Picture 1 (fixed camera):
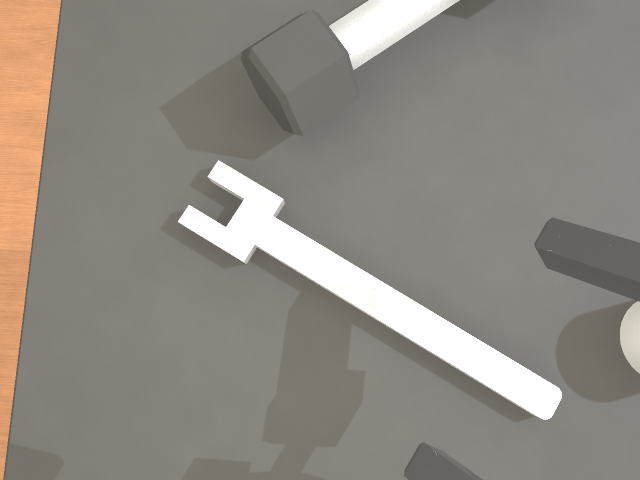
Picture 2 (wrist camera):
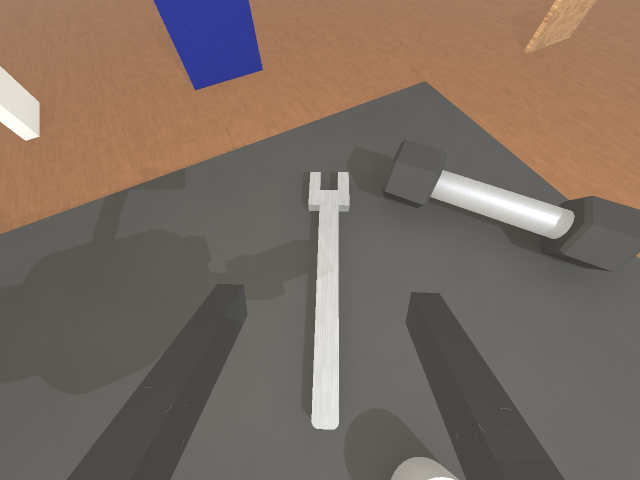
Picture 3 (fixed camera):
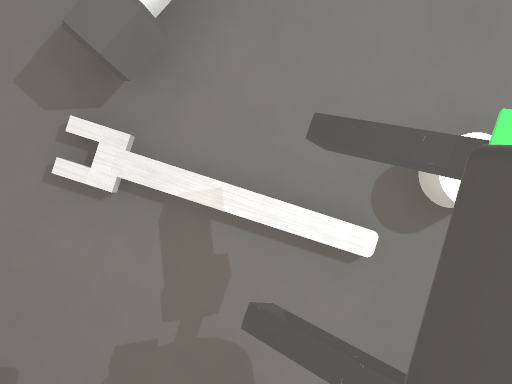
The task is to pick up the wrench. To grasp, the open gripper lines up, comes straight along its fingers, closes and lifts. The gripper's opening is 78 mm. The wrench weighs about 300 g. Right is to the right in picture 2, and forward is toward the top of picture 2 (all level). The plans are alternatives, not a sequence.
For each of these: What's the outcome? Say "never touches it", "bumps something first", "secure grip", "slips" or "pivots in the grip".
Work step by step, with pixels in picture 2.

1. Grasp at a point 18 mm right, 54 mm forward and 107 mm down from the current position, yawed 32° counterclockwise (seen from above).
Open fingertips: (307, 290) and (376, 253)
Their height above the table: -34 mm
Way in: a finger hits the wrench at (338, 362).
Answer: bumps something first

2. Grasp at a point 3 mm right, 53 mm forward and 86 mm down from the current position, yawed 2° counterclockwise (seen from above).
Open fingertips: (284, 264) and (371, 265)
Their height above the table: -13 mm
Way in: a finger hits the table at (393, 293).
Answer: bumps something first

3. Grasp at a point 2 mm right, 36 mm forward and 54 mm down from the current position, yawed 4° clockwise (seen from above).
Open fingertips: (275, 264) and (380, 275)
Their height above the table: 19 mm
Way in: clear.
Between the pads: nothing. They close 3 mm to the side of it.
Answer: never touches it

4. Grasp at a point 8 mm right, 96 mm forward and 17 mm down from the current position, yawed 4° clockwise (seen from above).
Open fingertips: (282, 170) and (390, 178)
Their height above the table: 56 mm
Way in: clear.
Between the pads: nothing. They close 51 mm to the side of it.
Answer: never touches it
